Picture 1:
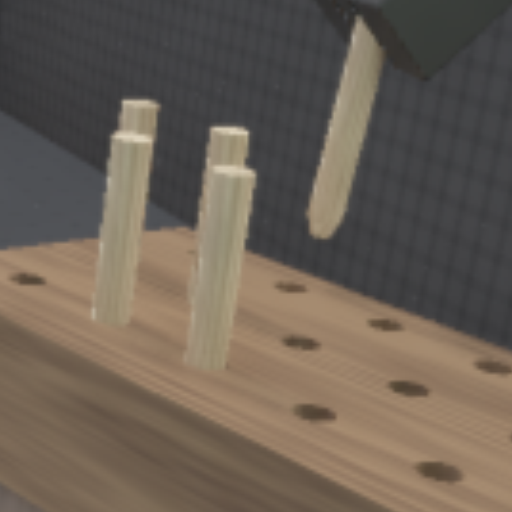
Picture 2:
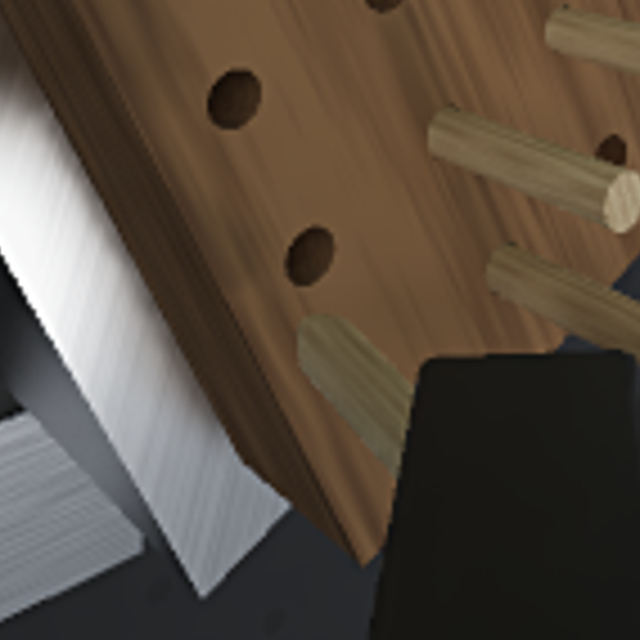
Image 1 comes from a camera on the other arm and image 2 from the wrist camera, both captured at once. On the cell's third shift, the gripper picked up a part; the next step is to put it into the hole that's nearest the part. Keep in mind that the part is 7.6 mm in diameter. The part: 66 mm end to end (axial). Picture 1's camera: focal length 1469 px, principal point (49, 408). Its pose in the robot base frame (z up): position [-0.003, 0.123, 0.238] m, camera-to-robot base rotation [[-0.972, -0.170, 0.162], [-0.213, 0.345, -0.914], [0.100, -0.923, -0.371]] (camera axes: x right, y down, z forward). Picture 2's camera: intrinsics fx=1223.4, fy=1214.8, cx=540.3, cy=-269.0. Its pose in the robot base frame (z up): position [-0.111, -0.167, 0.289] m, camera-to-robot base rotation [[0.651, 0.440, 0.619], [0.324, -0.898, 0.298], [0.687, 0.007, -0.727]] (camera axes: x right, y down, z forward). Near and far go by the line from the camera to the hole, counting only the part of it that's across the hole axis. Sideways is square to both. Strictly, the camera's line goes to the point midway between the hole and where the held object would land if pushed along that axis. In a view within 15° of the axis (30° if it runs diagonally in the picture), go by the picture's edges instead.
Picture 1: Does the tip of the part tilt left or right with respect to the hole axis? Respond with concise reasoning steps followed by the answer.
Tip at (319, 236)
30 mm back along its center line: (354, 99)
If it were straight, that would be at (343, 99)
The difference has a component of 11.7 px right
At about 4.74 px/mm, that's 11.7 / 4.74 = 2.5 mm
Its rear end leans asin(2.5 / 30) = 5° that way, so its tip points left
Answer: Left

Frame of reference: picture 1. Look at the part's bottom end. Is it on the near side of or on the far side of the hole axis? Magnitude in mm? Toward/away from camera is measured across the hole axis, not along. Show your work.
Picture 1: tip at (319, 236), hole at (290, 287)
Picture 2: tip at (311, 328), hole at (310, 256)
Let g be the gap along the axis, d the offset away from picture 1's camera, and s the offset to the right in picture 1
s ≈ 4.5 mm
In picture 1 it looks 12.0 mm out along the axis: 0.96 g + 0.27 d = 12.0
In picture 2 it looks 7.1 mm across the axis (down is positive): 0.97 d + 0.22 s = 7.1
Solving: g = 10.7 mm, d = 6.3 mm
Answer: Far side, 6.3 mm

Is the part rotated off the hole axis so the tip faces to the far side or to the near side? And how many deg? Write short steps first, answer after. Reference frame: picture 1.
If it were straight, the part would be seen about 76° from end-on
It's seen about 83° from end-on
Its rear end leans 83 - 76 = 7° to the far side, so its tip points to the near side
Answer: Near side, 7°

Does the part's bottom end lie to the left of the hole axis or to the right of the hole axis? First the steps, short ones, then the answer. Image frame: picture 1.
Tip at (319, 236), hole at (290, 287)
Gap along the axis ≈ 10.7 mm
Pushed straight in, it lands at (311, 282)
Its miss has a component of 20.4 px right
Scale that way ≈ 4.57 px/mm
Offset = 20.4 / 4.57 = 4.5 mm
Answer: Right
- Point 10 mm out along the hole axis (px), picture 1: (297, 243)
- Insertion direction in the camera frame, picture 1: [-0.10, 0.92, 0.37]
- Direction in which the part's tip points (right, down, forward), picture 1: [-0.20, 0.94, 0.27]
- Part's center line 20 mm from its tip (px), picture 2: (388, 413)
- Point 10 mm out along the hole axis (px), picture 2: (352, 280)
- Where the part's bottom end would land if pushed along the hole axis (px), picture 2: (266, 299)

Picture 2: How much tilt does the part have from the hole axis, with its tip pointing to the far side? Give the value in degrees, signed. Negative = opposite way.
3
